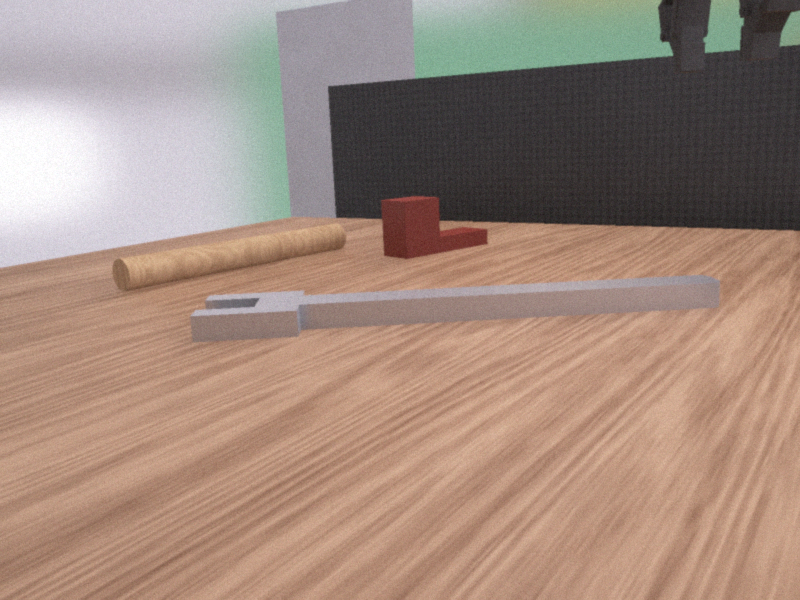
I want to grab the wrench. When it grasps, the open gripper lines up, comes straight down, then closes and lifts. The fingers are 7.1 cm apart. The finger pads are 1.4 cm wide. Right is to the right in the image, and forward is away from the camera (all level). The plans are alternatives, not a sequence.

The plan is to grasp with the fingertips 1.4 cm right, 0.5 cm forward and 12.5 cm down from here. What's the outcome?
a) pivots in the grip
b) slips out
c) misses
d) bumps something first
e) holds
c

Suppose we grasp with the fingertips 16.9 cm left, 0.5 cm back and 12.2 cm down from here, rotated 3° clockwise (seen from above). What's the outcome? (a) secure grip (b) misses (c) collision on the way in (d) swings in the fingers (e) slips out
a

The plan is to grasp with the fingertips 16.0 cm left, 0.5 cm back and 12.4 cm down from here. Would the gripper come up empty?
No.

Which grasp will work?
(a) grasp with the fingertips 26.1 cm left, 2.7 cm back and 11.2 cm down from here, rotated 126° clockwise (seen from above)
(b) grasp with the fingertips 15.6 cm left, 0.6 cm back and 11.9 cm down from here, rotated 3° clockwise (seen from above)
(b)
